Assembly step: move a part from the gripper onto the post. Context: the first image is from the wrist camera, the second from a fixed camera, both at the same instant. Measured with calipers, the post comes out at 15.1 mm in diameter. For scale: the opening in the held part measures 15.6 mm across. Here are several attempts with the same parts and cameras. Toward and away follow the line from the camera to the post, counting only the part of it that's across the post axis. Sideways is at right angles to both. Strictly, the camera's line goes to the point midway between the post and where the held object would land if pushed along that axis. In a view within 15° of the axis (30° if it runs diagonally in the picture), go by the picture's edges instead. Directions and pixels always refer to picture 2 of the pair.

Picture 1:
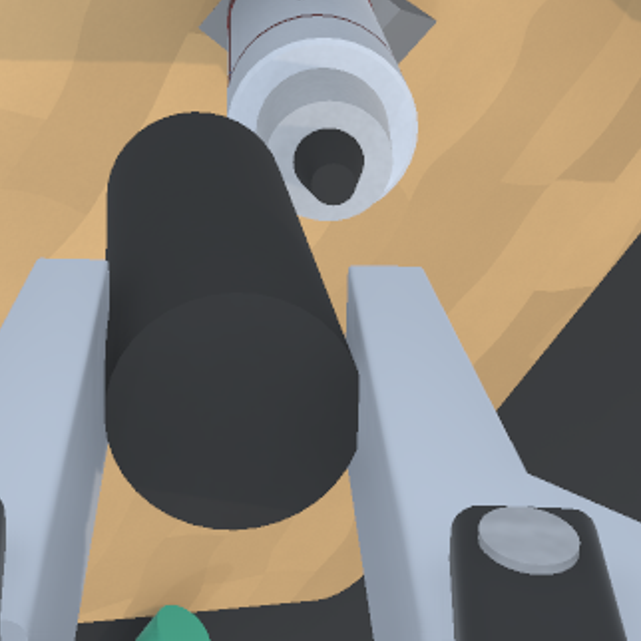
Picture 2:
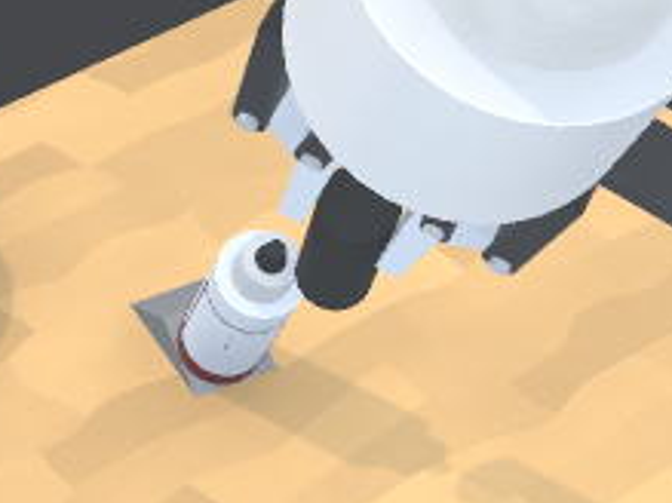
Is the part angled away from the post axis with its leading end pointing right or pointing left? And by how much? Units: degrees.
Right, 5 degrees
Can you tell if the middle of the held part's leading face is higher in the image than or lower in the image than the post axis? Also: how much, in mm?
Lower, 6 mm
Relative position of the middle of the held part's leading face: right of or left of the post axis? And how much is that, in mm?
Right, 13 mm
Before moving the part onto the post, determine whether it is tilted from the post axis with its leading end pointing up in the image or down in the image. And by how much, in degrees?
Down, 1 degree
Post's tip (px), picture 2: [276, 248]

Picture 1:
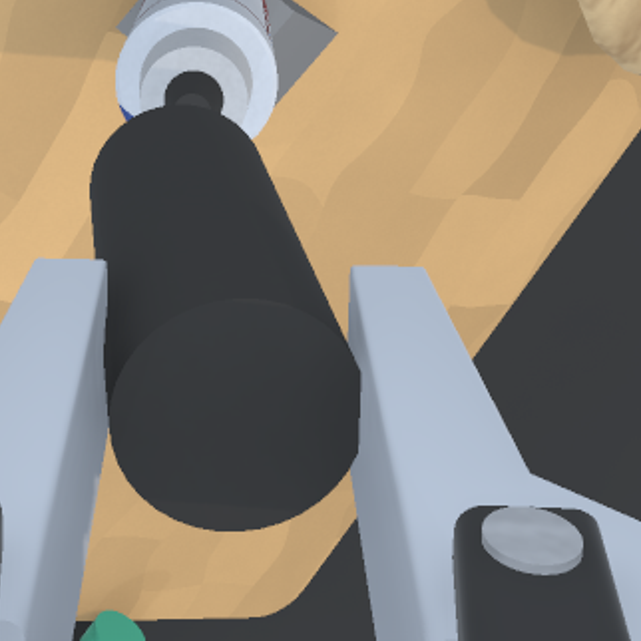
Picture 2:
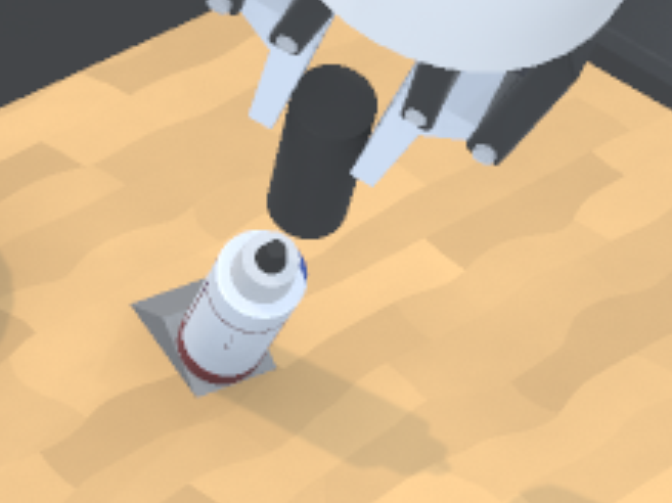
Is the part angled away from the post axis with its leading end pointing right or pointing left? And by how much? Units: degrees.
Right, 8 degrees
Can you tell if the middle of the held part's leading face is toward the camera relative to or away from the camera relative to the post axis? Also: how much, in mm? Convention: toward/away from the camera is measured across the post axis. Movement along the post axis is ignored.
Away, 2 mm
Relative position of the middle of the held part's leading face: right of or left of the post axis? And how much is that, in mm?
Right, 1 mm
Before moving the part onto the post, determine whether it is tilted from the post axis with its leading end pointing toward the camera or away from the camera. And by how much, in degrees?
Toward, 5 degrees
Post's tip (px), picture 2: [276, 248]

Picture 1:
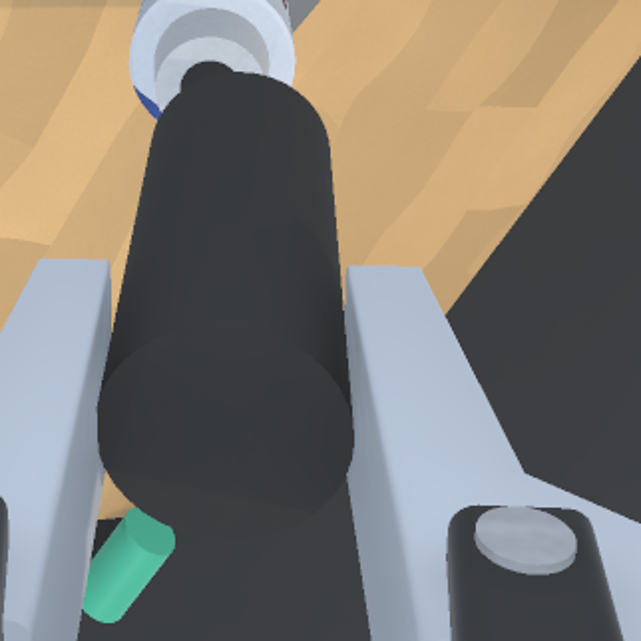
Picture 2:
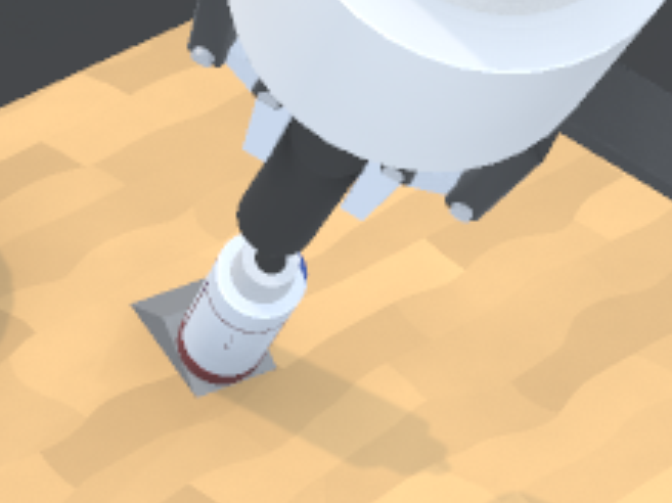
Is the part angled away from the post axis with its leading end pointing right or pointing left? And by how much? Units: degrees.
Left, 2 degrees
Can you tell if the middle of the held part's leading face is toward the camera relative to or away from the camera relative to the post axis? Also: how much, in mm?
Toward, 4 mm
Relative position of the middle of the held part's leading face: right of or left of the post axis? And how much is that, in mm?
Left, 3 mm
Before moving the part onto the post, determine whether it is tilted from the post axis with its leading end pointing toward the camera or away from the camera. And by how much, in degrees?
Toward, 5 degrees
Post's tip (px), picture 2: [276, 248]

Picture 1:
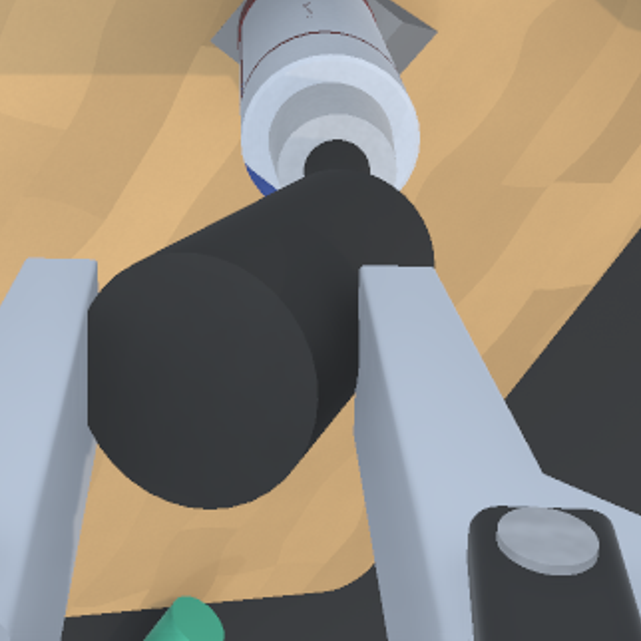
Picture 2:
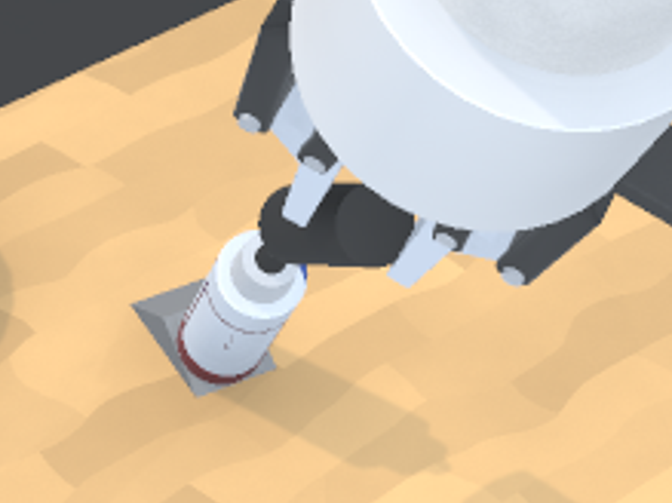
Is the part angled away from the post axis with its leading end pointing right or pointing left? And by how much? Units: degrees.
Left, 19 degrees
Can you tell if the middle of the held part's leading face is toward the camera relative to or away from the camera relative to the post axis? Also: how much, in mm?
Away, 2 mm
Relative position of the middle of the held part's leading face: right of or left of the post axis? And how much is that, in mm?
Right, 1 mm
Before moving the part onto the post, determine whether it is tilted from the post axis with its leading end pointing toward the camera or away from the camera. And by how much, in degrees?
Away, 11 degrees
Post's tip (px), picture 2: [276, 248]

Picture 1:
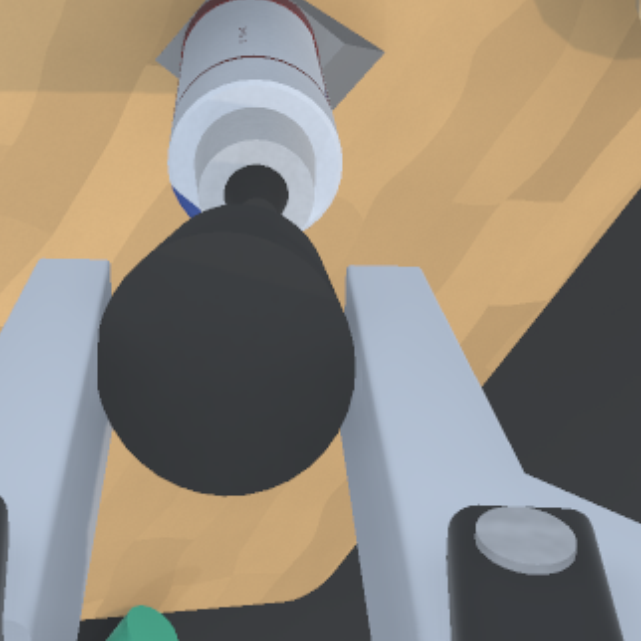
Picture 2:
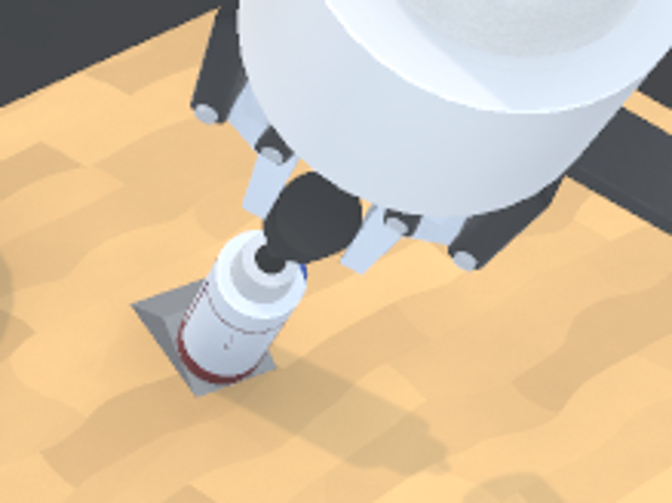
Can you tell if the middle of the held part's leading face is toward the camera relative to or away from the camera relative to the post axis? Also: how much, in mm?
Away, 2 mm
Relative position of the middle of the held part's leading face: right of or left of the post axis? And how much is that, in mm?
Right, 2 mm
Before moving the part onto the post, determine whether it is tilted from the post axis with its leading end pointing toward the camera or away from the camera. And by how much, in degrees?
Away, 18 degrees
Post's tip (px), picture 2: [276, 248]
